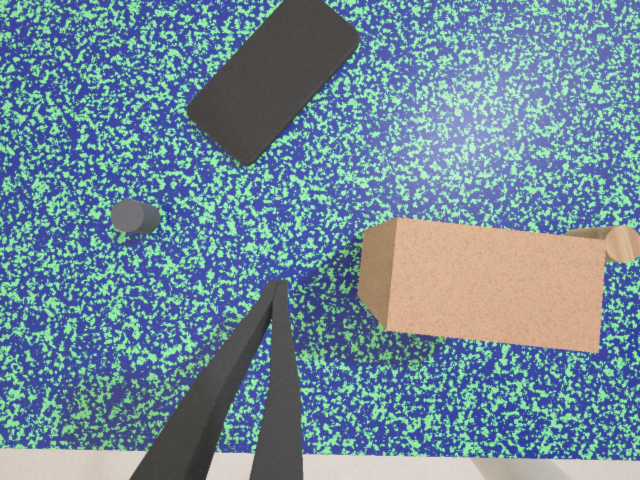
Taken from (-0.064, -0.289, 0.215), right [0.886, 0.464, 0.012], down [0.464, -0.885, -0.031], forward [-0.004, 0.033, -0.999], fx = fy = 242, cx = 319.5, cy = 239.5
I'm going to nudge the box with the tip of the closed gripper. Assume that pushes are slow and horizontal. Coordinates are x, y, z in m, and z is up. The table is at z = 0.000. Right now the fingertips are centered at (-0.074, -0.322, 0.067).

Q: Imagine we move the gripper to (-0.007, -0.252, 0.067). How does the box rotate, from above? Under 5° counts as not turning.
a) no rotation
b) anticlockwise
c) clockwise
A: c

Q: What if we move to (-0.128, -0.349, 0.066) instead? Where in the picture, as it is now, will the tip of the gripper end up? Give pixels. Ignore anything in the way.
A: (179, 285)

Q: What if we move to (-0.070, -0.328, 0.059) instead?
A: (282, 296)

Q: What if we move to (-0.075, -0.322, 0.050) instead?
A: (280, 282)

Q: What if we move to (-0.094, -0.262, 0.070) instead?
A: (294, 184)
